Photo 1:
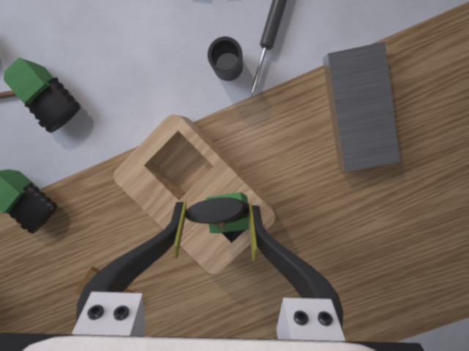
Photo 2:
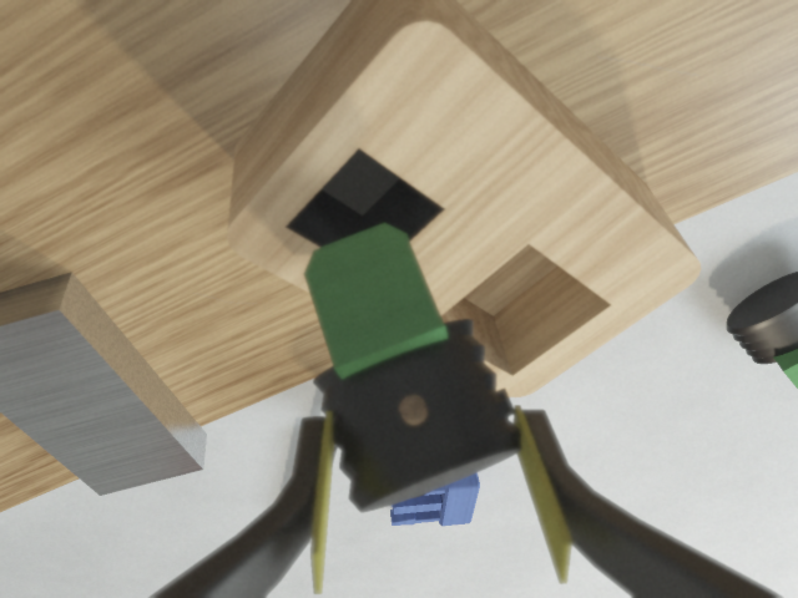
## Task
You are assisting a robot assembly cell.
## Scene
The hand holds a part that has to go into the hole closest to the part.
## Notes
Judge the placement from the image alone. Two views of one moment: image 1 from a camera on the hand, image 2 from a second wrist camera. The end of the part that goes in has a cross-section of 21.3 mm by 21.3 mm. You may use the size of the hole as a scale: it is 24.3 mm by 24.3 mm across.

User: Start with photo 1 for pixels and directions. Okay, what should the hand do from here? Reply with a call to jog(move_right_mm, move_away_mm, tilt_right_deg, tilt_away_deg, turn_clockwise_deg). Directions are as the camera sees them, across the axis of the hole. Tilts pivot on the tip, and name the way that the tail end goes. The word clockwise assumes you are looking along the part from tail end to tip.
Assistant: jog(-2.1, 5.3, 14, 17, -34)

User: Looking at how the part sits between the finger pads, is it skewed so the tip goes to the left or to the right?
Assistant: Right

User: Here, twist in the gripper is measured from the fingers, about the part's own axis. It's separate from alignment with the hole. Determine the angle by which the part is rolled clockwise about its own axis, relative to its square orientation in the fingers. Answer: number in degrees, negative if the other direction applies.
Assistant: -10

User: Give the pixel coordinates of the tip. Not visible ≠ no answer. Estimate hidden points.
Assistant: (235, 214)

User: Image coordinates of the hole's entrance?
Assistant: (231, 219)

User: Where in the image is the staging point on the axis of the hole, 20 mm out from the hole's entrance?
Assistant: (230, 228)

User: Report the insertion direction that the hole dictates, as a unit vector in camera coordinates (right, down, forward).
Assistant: [0.05, -0.14, 0.99]

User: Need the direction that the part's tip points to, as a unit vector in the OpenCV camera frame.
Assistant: [0.24, 0.18, 0.95]

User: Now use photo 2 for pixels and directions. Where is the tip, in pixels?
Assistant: (356, 254)

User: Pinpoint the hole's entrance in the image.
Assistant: (365, 218)

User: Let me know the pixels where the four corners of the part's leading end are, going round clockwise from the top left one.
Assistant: (313, 250), (384, 223), (396, 258), (331, 283)

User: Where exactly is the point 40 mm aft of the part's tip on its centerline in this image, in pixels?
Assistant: (422, 429)

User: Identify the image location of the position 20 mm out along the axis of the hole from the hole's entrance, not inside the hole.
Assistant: (375, 281)

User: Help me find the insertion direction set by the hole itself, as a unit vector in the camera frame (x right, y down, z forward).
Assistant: [-0.13, -0.69, 0.71]

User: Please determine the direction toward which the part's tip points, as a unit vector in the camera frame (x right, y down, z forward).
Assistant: [-0.33, -0.84, 0.43]

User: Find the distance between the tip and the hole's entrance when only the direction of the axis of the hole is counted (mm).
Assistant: 5.7 mm

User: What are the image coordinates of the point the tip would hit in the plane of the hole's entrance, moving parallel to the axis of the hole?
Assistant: (354, 237)

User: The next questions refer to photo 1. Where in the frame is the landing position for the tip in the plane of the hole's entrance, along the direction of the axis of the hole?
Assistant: (235, 212)
